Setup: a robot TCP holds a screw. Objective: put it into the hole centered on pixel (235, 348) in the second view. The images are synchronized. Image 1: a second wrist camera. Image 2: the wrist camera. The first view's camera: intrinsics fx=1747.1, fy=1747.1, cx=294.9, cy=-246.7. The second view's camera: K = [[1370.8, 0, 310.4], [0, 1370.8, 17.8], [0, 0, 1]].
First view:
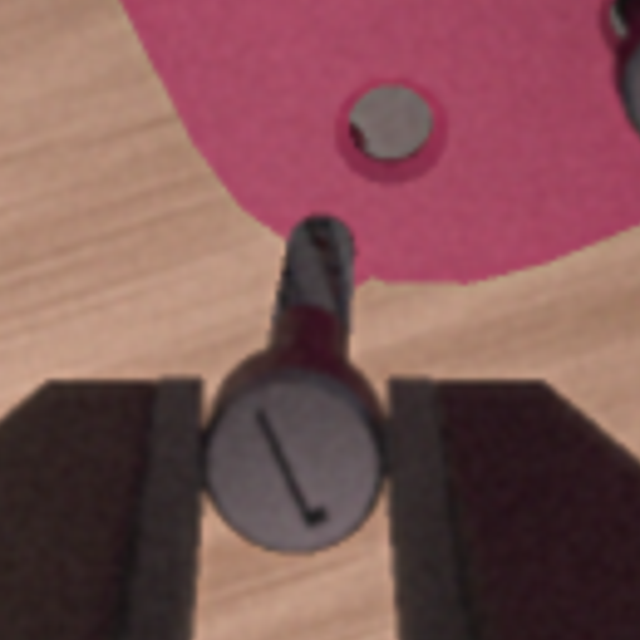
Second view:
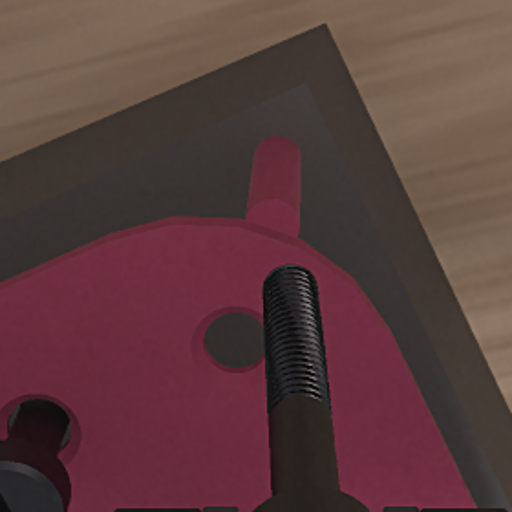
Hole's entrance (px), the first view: [391, 131]
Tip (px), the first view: [321, 246]
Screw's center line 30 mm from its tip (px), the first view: [297, 427]
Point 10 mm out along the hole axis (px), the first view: [399, 196]
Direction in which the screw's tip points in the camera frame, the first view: [0.06, -0.04, 1.00]
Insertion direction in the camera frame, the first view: [0.00, -0.21, 0.98]
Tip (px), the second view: [289, 286]
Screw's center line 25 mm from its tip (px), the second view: [305, 485]
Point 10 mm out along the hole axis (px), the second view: [229, 401]
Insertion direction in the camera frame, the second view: [0.00, -0.21, 0.98]
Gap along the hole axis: 3.1 mm
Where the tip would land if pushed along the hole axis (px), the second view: [290, 273]
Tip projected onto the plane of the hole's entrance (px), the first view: [320, 226]

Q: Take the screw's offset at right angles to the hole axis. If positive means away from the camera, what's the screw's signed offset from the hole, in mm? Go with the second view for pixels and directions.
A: -7.7 mm

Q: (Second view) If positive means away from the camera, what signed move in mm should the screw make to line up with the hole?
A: +7.7 mm

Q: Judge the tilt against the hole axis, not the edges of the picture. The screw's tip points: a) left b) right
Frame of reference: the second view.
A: a

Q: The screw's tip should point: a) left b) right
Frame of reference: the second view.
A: b

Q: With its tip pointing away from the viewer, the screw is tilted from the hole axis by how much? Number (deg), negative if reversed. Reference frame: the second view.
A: -10
